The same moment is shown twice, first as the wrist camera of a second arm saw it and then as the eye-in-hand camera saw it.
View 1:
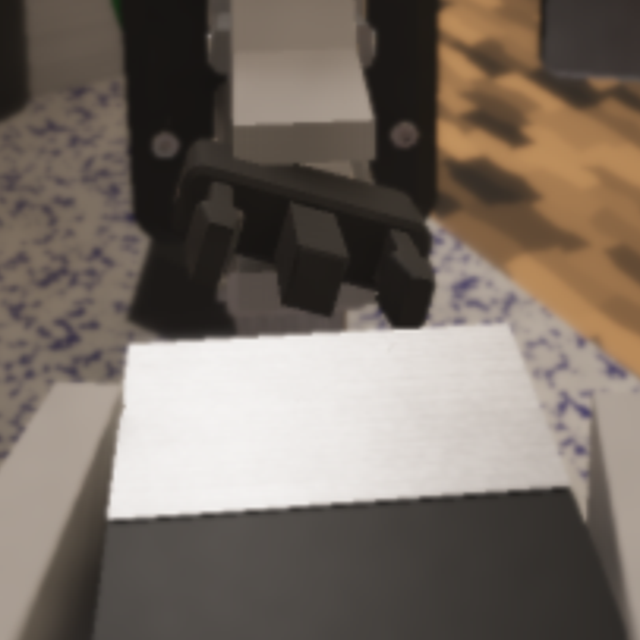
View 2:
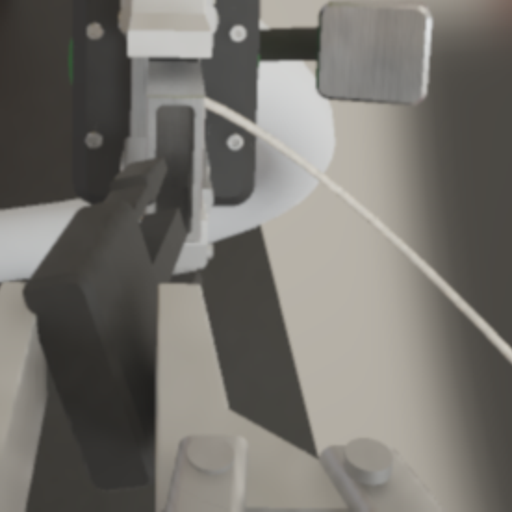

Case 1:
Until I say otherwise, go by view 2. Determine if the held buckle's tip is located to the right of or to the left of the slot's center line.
left
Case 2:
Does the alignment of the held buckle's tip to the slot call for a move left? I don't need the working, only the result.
no
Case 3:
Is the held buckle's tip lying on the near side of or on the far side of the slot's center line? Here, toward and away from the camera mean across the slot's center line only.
near side
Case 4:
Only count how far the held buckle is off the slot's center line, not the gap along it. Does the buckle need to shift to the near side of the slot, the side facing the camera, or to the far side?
far
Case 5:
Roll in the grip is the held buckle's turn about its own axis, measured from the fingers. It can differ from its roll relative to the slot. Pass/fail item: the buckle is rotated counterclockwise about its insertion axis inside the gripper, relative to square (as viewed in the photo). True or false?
True
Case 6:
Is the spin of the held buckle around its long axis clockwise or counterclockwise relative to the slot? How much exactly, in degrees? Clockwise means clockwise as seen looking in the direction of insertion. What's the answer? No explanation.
counterclockwise, 18.0 deg
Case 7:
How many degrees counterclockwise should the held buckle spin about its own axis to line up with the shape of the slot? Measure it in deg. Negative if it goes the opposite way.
-18.0
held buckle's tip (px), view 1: (315, 282)
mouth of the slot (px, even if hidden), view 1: (322, 391)
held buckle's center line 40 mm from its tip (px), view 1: (298, 209)
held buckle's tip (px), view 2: (165, 224)
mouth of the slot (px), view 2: (174, 171)
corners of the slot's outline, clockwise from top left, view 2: (155, 104), (195, 105), (191, 236), (154, 235)
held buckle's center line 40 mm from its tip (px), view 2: (106, 353)
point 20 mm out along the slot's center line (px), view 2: (176, 214)
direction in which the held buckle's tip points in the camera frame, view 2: [0.21, -0.27, 0.94]
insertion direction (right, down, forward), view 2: [-0.01, -0.28, 0.96]
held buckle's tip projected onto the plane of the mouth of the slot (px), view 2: (165, 167)
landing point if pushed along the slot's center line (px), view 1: (332, 410)
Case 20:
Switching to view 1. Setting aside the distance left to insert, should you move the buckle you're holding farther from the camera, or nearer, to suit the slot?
Nearer
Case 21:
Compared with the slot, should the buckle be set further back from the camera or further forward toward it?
Further forward
